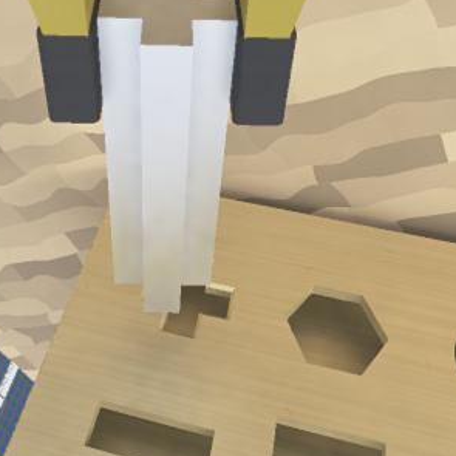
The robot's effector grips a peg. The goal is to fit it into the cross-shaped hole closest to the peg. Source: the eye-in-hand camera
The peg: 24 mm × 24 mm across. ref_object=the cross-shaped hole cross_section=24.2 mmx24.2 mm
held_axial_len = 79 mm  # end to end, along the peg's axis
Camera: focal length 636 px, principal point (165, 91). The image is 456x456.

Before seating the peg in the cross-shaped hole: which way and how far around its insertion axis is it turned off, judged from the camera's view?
counterclockwise 13°

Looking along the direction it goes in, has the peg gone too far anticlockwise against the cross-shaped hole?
Yes

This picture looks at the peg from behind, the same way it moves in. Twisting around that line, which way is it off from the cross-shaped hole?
Counterclockwise.

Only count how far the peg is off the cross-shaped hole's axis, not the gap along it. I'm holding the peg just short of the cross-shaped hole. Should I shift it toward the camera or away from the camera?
I should shift it away from the camera.

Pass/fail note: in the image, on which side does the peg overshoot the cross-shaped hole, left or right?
Left

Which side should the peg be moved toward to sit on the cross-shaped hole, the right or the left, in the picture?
right

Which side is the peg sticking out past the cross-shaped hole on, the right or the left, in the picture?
left
